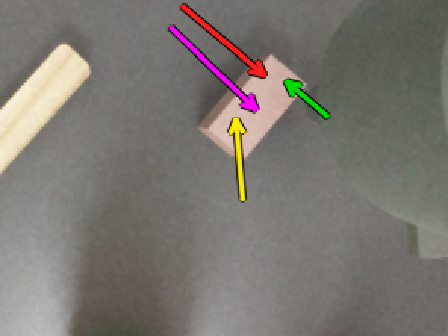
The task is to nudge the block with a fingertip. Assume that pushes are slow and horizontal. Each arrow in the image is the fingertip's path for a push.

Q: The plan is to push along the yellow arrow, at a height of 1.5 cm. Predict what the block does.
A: It slides, and turns clockwise by about 25° (seen from above).
